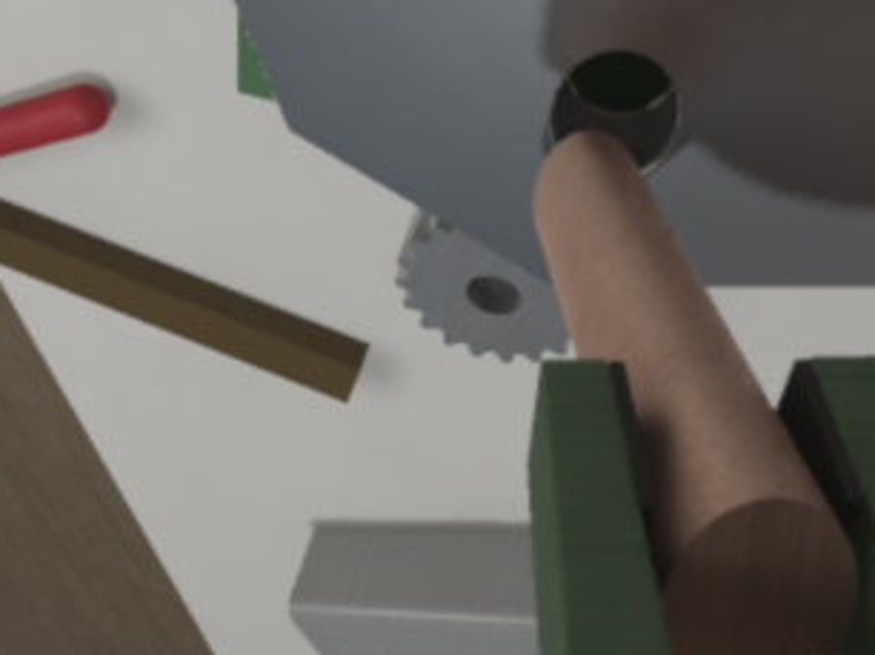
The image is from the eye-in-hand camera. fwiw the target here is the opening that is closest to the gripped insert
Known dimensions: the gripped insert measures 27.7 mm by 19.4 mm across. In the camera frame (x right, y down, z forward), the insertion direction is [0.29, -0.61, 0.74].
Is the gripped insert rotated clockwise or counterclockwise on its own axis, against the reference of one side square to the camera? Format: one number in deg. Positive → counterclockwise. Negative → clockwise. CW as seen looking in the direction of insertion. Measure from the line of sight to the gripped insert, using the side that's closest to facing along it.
-23.2
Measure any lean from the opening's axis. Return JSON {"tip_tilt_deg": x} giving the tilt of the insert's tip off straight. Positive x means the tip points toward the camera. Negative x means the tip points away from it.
{"tip_tilt_deg": -18.2}
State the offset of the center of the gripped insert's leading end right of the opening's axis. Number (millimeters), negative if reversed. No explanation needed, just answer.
-2.1
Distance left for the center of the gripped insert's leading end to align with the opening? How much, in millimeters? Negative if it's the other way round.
-2.1
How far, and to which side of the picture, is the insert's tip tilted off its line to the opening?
15.2° to the left
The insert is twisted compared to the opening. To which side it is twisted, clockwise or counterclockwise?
Counterclockwise
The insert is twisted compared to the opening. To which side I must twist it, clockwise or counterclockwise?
Clockwise
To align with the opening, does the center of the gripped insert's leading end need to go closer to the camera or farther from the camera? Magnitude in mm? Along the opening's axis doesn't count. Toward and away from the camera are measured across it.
9.1 mm closer
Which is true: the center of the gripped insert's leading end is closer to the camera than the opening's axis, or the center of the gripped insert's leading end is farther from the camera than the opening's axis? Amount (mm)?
9.1 mm farther
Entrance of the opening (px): (612, 119)
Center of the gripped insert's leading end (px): (586, 200)
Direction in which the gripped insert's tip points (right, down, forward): [0.02, -0.37, 0.93]
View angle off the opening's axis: 38.4 deg
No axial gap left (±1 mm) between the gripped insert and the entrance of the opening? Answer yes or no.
No
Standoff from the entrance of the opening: 13.3 mm
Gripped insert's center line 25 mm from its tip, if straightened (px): (567, 301)
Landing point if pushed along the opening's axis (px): (595, 154)
